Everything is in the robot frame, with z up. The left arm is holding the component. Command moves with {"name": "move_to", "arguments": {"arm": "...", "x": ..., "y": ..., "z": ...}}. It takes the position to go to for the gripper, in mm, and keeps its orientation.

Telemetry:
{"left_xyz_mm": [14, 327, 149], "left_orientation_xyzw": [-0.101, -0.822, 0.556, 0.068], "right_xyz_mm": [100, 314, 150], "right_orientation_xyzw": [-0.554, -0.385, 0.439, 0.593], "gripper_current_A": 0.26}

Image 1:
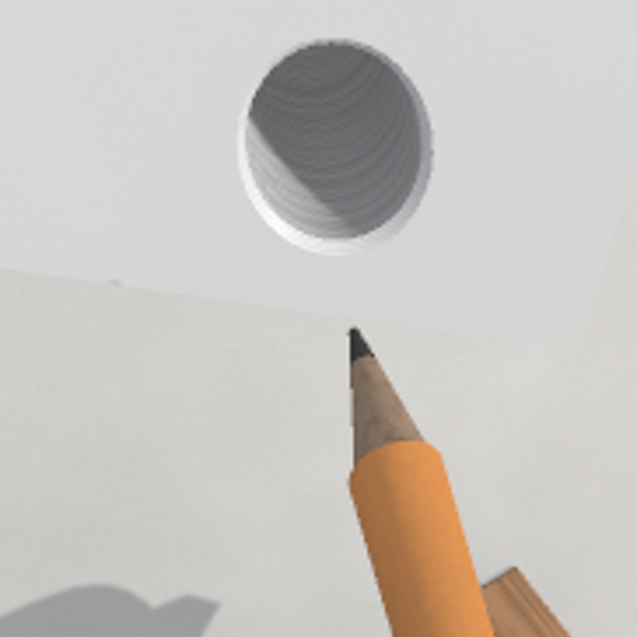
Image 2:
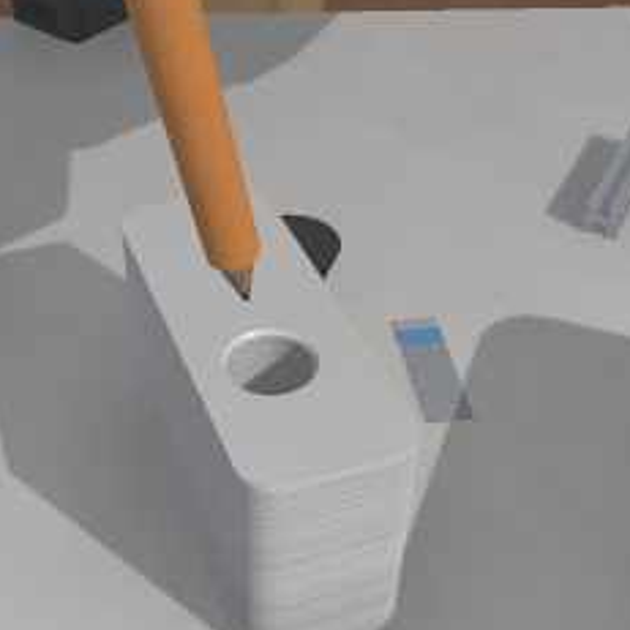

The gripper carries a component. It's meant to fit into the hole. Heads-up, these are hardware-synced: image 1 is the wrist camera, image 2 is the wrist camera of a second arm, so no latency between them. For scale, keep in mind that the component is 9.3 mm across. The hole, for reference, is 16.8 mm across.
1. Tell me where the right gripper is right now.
[100, 314, 150]

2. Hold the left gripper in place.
{"name": "move_to", "arguments": {"arm": "left", "x": 14, "y": 327, "z": 149}}
